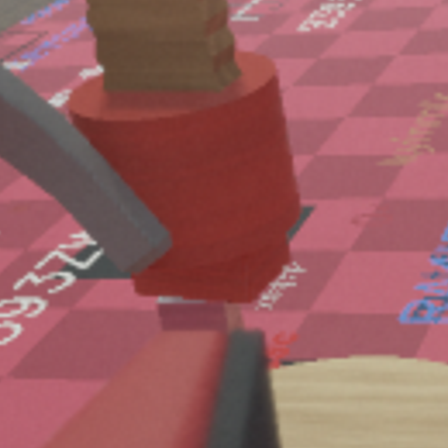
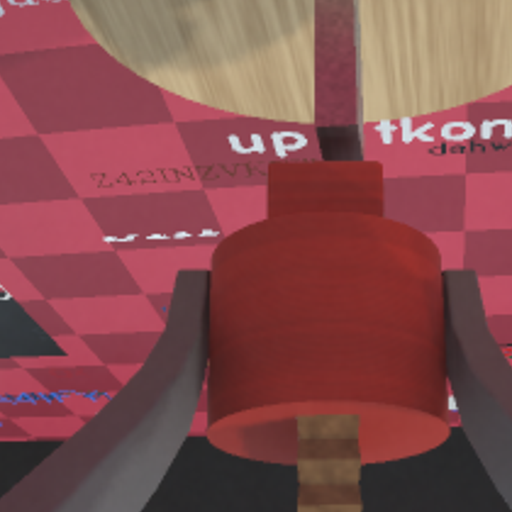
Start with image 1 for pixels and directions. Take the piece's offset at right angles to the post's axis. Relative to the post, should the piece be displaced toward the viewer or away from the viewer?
Away from the viewer
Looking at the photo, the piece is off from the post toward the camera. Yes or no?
Yes
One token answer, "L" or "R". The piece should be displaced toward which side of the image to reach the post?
L
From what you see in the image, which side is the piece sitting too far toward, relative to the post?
The right
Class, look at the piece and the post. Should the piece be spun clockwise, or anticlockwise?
anticlockwise
